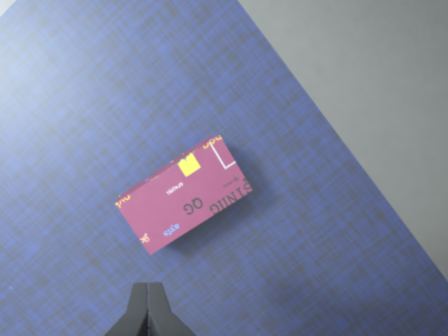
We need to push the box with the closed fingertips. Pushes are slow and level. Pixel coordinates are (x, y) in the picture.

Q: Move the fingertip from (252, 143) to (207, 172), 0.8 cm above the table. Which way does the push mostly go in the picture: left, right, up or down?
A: left

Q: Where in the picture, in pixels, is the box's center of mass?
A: (180, 193)

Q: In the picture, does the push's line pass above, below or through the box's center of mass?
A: Through it

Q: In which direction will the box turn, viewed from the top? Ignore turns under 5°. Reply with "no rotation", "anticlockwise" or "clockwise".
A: no rotation
